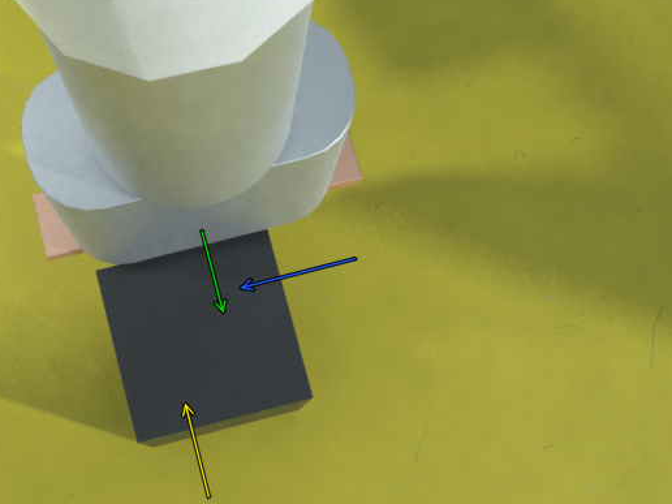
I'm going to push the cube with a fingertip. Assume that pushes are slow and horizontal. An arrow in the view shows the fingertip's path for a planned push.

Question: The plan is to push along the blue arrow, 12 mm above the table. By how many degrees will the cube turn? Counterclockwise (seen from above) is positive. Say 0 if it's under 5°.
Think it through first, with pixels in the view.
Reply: The push goes from (355, 258) to (242, 287).
In the view, it goes mostly left.
The center of mass is at (205, 346). Projected to the push's height, it's at (206, 352).
The push's line passes above the center of mass.
Pushing left, above the center of mass, turns it counterclockwise.
Answer: 18
